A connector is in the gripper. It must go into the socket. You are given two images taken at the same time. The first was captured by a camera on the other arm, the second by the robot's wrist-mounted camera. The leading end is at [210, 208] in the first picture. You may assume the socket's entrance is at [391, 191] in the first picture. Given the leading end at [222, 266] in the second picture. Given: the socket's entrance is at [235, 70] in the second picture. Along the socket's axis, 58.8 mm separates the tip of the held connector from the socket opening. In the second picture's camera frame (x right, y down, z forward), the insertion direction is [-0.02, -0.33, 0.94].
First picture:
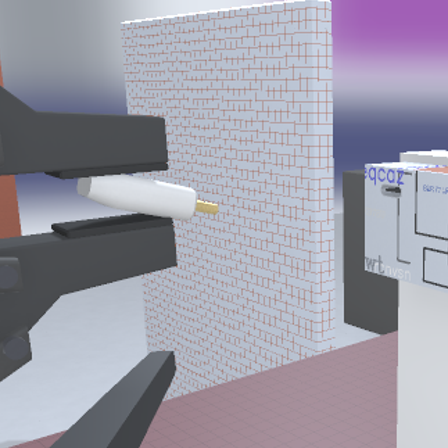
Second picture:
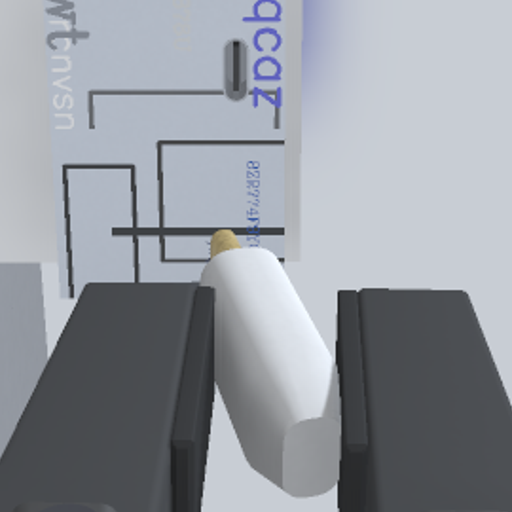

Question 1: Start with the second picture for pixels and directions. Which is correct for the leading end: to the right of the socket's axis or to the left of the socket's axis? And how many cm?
right, 0.02 cm

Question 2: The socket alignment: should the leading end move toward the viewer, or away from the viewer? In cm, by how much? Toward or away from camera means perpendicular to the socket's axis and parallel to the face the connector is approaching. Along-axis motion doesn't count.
away, 0.01 cm

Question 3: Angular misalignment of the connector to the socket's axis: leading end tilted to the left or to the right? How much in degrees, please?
left, 15 deg

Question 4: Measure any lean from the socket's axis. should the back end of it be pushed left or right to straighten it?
left

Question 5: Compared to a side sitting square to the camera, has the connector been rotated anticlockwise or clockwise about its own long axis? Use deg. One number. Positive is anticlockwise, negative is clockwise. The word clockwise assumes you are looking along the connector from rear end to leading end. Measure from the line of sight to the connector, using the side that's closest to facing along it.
-22

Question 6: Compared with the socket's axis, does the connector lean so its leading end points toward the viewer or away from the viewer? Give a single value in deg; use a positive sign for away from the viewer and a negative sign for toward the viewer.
-1

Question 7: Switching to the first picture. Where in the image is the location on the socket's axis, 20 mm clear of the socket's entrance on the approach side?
[337, 196]

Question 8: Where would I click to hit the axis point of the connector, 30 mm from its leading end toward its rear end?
[88, 185]

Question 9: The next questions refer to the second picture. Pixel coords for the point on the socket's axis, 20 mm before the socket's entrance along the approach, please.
[231, 122]

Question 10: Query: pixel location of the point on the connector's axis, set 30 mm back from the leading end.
[308, 450]

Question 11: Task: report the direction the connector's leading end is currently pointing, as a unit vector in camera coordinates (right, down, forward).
[-0.28, -0.35, 0.90]

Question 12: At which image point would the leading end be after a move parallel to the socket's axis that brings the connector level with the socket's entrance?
[237, 69]

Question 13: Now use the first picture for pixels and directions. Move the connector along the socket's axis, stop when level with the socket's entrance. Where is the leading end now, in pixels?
[391, 190]
